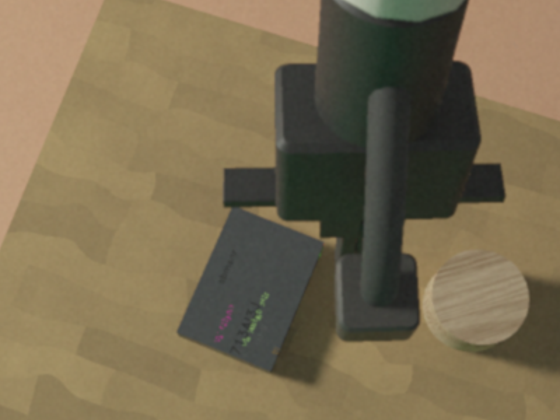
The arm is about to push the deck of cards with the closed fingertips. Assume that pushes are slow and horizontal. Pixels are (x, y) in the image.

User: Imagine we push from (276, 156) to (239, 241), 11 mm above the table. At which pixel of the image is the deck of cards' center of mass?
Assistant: (251, 289)

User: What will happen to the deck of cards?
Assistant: It slides, and turns counterclockwise by about 15° (seen from above).
